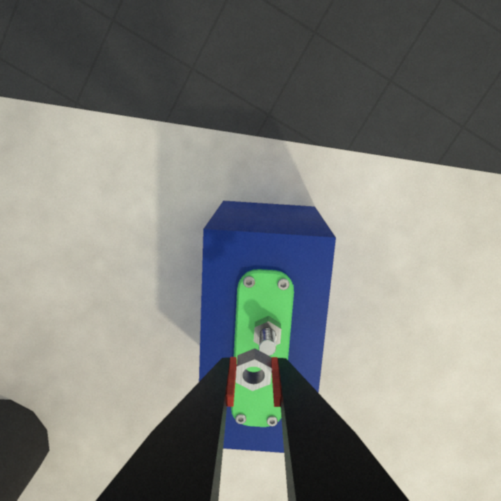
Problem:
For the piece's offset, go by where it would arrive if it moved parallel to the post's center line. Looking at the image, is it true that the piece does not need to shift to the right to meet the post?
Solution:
No

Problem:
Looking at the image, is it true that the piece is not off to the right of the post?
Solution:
Yes

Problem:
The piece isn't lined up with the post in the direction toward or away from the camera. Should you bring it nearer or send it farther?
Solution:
Farther

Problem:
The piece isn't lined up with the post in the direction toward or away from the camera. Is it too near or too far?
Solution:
Too near

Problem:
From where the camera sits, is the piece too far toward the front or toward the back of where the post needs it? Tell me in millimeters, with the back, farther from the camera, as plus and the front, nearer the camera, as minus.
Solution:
-8 mm

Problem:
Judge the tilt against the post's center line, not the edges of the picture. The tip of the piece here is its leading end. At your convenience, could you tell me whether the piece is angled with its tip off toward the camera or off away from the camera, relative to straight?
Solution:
Toward

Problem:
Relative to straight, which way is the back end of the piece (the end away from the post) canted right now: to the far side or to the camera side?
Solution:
Far side

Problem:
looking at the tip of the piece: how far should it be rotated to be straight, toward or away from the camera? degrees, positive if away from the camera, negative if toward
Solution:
+9.9°
